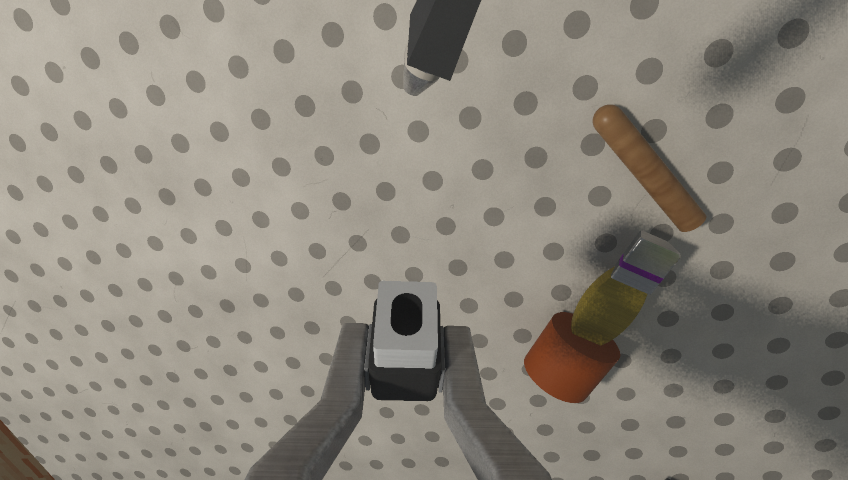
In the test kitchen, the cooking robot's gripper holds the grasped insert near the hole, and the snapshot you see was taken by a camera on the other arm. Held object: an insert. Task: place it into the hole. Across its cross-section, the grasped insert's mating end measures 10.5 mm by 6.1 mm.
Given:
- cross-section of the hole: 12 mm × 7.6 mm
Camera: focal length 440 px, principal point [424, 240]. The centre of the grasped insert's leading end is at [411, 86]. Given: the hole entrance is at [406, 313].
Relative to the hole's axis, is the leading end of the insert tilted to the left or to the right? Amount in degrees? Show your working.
Leading end at [411, 86]
10 mm back along its center line: [434, 33]
If it were straight, that would be at [413, 26]
The difference has a component of 21.0 px to the right
At about 6.46 px/mm, that's 21.0 / 6.46 = 3.3 mm
Its back end leans asin(3.3 / 10) = 19° that way, so its leading end points to the left
=> left, 19°

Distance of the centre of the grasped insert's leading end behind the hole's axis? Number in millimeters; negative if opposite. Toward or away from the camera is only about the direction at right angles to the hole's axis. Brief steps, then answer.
Leading end at [411, 86], hole at [406, 313]
Gap along the axis ≈ 51.7 mm
Pushed straight in, it lands at [406, 272]
Its miss has a component of 41.2 px away from the viewer
Scale that way ≈ 3.3 px/mm
Offset = 41.2 / 3.3 = 12.5 mm
=> 12.5

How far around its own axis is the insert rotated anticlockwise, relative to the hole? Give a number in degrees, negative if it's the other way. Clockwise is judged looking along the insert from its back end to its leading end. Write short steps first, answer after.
Across its leading end, its midline runs from [403, 83] to [419, 89]
Matched to the hole, that would run from [403, 83] to [419, 89]
So it's rolled about 0°
=> 0

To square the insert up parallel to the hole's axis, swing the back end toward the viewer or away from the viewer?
away
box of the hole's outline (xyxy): [390, 293, 422, 335]
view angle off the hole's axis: 33°
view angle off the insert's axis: 59°
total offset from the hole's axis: 12.5 mm
